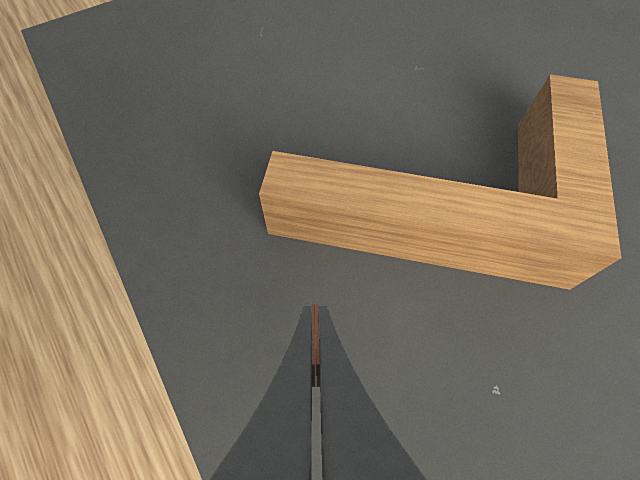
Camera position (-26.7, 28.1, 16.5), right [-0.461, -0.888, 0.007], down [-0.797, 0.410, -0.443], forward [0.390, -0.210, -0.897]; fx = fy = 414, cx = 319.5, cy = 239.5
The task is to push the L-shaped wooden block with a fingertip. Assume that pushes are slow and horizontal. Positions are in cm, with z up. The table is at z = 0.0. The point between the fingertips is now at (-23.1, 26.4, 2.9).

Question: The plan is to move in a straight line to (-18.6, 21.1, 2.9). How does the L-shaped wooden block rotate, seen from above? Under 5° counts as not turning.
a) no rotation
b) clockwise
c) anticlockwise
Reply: b

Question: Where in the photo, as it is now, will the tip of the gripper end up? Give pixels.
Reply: (380, 159)

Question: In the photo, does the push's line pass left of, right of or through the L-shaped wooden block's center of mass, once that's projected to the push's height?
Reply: Left of it

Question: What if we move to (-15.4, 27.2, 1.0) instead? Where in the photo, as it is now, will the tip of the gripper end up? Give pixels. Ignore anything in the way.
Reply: (219, 183)

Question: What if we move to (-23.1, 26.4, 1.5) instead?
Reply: (315, 323)

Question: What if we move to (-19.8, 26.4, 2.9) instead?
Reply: (274, 236)

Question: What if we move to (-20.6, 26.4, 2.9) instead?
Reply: (283, 252)

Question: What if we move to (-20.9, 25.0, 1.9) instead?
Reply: (319, 254)

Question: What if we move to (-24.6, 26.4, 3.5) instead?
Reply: (336, 349)

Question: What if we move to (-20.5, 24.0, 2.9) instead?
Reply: (338, 224)
